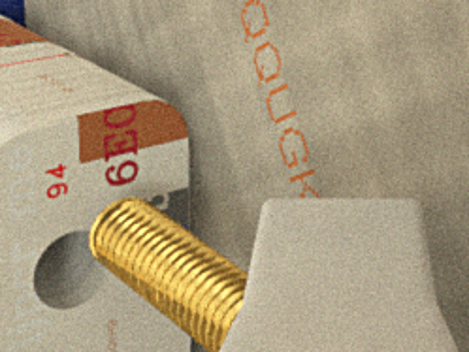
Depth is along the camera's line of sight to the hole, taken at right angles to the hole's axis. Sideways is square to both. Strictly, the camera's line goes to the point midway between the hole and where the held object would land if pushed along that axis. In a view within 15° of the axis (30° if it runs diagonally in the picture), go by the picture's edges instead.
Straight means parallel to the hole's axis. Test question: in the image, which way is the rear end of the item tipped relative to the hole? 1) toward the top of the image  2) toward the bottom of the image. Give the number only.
2
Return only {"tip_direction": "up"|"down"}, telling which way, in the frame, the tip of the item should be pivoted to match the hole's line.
{"tip_direction": "down"}
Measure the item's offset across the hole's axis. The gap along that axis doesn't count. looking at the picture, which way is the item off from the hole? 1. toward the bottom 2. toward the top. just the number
2
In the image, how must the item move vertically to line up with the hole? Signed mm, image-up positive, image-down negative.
-6.1 mm
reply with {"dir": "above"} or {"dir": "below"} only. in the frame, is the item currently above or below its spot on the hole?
{"dir": "above"}
